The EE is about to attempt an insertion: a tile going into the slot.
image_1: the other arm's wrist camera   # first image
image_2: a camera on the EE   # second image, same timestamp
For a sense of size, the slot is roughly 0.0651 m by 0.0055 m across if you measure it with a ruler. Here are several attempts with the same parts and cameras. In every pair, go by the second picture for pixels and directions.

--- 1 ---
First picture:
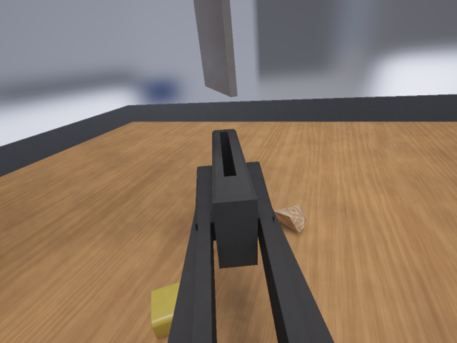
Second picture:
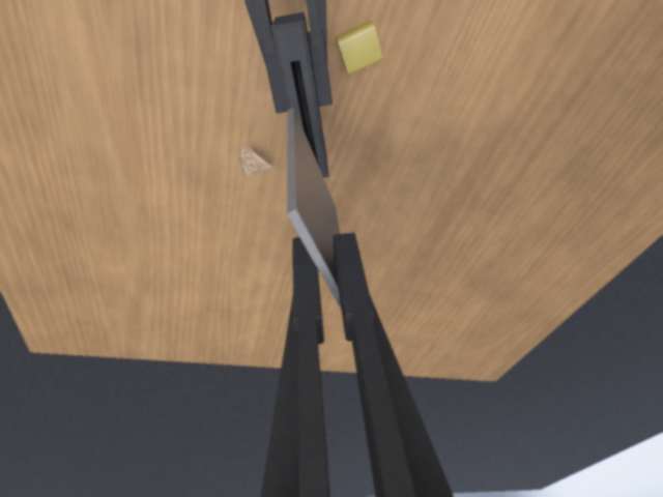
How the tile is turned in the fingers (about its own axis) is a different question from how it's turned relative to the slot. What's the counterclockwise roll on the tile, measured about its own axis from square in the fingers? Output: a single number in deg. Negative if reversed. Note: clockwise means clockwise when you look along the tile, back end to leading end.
18
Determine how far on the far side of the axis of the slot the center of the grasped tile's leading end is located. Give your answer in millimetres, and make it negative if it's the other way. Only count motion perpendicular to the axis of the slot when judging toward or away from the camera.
11.8
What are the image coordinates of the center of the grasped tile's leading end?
[313, 162]
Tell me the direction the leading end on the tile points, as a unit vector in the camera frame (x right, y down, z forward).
[-0.10, -0.66, 0.74]

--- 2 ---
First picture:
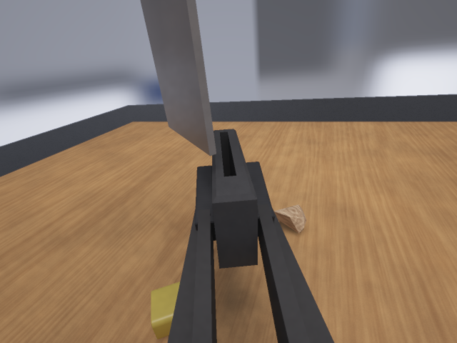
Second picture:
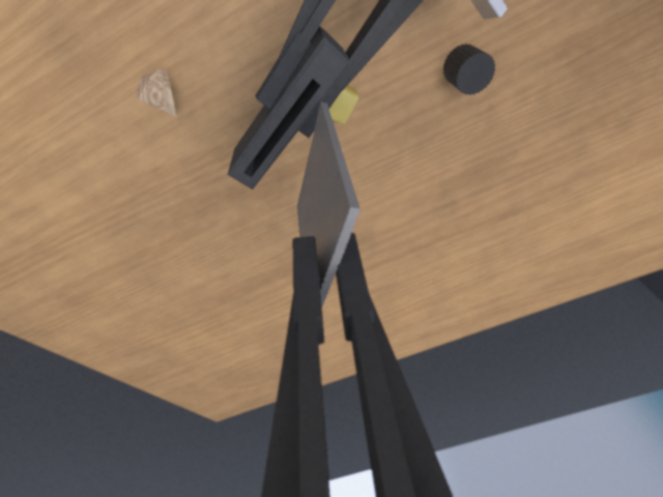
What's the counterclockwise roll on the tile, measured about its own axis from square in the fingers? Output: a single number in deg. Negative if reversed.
-16
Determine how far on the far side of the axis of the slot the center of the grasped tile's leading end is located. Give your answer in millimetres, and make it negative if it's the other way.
11.9
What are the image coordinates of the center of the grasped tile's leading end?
[310, 160]
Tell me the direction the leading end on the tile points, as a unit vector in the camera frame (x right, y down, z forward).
[-0.13, -0.68, 0.72]

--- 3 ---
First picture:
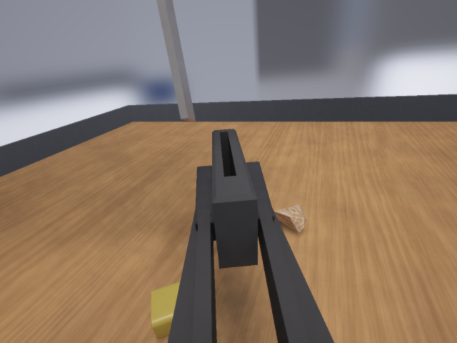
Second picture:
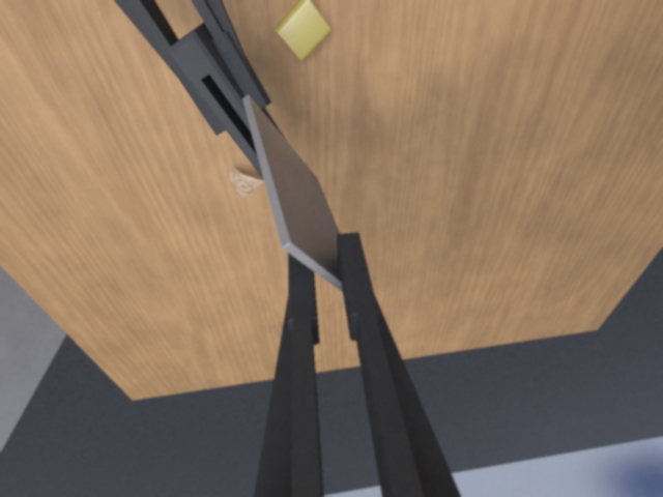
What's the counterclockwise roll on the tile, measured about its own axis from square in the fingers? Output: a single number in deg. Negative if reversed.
28
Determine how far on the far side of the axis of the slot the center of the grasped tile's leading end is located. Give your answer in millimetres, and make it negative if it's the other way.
-5.4
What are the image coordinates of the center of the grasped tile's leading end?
[285, 143]
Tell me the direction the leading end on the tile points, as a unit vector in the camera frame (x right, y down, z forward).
[-0.29, -0.77, 0.58]

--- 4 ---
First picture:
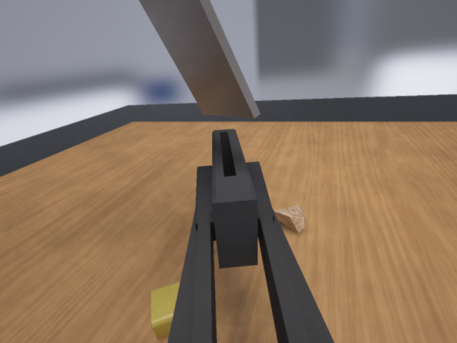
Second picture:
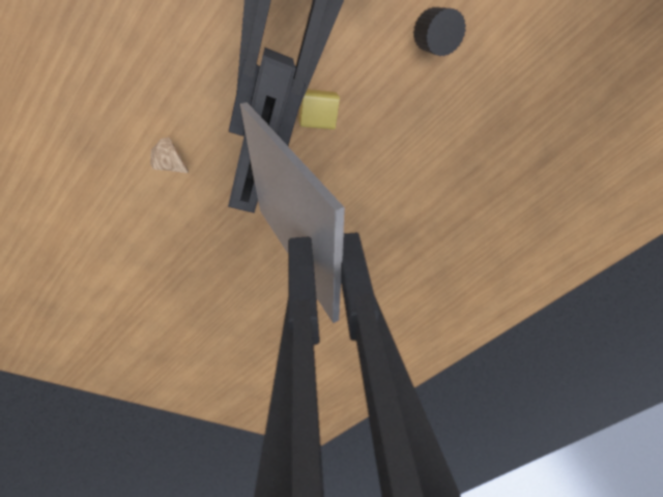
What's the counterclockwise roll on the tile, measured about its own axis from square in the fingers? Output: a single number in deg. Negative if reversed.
-2
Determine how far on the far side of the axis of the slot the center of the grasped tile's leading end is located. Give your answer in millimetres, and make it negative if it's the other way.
-2.5
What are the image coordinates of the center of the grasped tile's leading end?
[254, 163]
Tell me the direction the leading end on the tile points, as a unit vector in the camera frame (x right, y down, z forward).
[-0.49, -0.63, 0.60]
